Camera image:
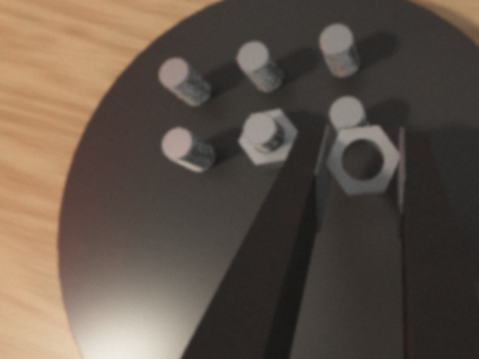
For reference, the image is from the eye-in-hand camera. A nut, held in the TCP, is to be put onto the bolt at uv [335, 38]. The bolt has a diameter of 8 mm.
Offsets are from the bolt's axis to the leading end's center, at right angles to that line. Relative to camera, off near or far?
Near
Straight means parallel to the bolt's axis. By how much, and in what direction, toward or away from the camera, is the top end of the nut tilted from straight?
7° toward the camera
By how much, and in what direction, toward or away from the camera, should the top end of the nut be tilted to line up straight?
7° away from the camera
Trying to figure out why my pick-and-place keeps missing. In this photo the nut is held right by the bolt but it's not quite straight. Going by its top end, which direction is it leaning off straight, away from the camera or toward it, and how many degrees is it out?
Toward the camera, 7°
